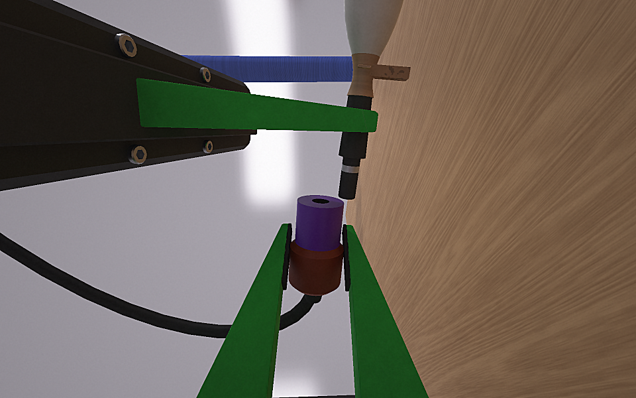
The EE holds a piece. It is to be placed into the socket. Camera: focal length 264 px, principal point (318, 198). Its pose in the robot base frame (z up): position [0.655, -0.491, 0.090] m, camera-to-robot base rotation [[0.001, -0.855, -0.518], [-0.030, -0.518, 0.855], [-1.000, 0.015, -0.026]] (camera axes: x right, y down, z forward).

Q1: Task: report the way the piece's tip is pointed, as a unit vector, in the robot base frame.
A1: [-0.97, -0.23, 0.10]
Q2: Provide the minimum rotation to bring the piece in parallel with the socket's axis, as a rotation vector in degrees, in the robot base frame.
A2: [1, -1, 2]
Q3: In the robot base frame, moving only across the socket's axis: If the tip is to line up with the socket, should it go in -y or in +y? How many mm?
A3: +y, 1.2 mm
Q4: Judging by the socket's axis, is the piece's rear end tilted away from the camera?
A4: No
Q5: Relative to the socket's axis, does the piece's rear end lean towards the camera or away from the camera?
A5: Towards
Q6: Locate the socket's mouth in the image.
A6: (320, 201)
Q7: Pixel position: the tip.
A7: (346, 197)
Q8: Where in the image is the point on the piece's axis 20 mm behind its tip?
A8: (355, 130)
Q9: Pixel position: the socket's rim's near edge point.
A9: (320, 203)
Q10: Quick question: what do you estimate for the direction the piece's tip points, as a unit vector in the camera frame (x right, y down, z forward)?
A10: [-0.10, 0.95, 0.30]
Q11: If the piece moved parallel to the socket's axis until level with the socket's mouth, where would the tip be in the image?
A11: (345, 203)
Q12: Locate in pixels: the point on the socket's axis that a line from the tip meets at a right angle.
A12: (321, 194)
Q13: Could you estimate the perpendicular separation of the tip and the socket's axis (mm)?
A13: 7.9 mm
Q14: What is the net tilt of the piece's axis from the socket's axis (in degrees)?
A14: 3°
